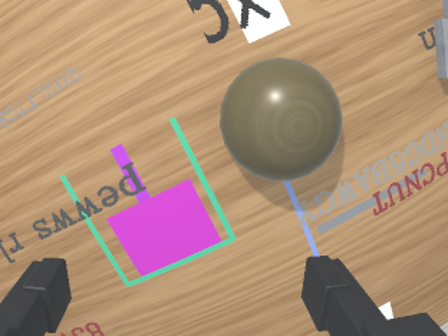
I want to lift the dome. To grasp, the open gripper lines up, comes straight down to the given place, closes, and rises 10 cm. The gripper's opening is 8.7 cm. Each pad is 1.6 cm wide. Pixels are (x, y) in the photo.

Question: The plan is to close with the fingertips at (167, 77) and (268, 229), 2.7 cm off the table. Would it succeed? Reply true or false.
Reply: false
